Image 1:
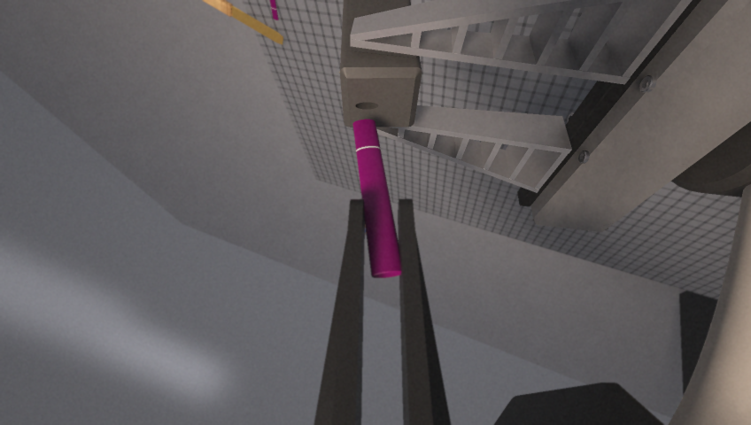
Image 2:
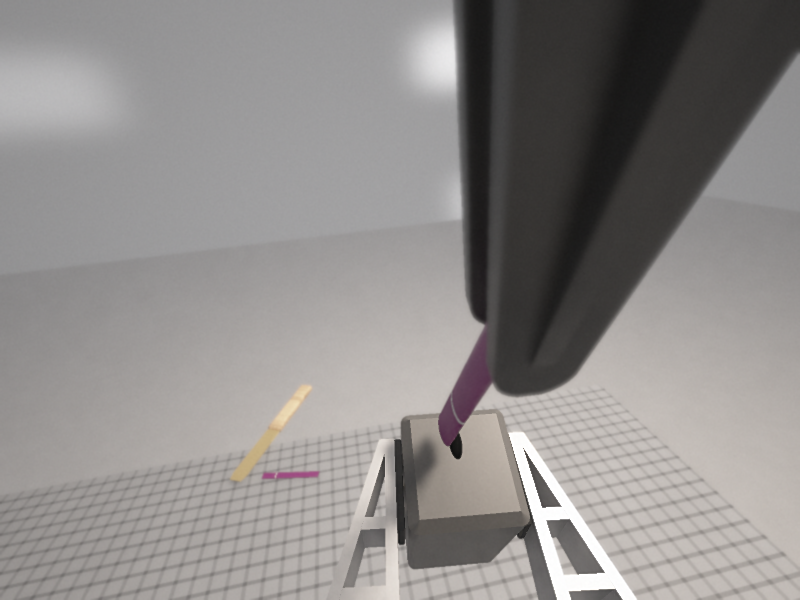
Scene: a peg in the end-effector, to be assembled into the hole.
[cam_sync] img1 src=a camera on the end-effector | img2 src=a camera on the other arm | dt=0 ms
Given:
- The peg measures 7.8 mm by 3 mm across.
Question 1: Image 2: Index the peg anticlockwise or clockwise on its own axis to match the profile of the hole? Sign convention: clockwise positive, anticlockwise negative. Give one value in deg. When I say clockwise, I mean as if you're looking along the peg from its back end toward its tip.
2
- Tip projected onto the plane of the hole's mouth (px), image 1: (363, 111)
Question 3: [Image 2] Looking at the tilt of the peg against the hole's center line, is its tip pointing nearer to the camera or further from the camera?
Further
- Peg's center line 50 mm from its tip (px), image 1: (383, 245)
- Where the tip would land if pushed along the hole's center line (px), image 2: (443, 438)
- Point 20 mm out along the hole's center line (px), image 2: (465, 401)
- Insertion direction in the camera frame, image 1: [-0.03, -0.84, 0.54]
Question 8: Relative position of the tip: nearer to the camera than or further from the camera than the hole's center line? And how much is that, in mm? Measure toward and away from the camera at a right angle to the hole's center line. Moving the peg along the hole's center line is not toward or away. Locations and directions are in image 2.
Further, 0.1 mm
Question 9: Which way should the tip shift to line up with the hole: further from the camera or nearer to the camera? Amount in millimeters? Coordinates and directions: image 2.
Nearer, 0.1 mm
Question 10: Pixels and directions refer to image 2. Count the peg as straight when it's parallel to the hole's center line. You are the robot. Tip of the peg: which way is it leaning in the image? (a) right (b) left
b
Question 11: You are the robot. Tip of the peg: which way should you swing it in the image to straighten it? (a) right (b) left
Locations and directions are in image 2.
a
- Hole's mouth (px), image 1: (366, 105)
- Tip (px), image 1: (364, 122)
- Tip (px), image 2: (444, 429)
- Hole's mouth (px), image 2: (455, 442)
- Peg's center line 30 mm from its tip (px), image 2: (481, 367)
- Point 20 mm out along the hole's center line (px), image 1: (367, 149)
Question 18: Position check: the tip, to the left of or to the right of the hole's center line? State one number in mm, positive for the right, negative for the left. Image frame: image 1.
-1.1
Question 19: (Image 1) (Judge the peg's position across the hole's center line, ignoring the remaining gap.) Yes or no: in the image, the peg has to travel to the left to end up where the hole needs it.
No
